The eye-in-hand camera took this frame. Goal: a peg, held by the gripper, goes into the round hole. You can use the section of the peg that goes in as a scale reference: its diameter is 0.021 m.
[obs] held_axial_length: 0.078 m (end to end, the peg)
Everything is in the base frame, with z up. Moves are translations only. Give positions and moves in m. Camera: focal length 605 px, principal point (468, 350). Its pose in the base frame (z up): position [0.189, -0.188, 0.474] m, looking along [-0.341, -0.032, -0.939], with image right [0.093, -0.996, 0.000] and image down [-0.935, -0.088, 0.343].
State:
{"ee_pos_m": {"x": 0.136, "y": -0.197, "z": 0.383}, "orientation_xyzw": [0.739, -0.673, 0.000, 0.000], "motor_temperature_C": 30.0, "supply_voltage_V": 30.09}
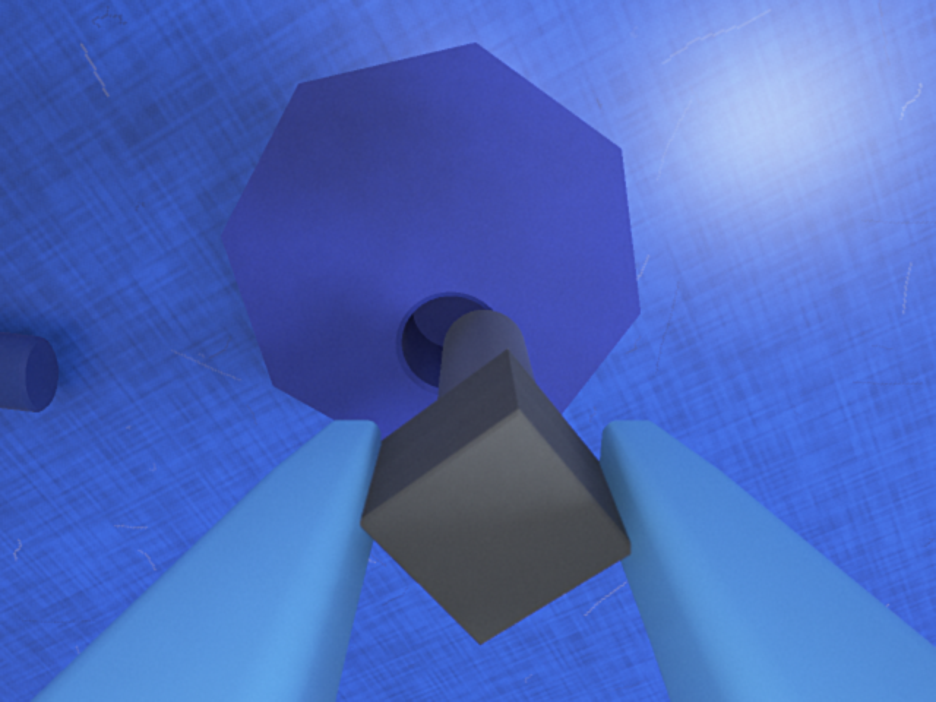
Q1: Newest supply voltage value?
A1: 30.09 V
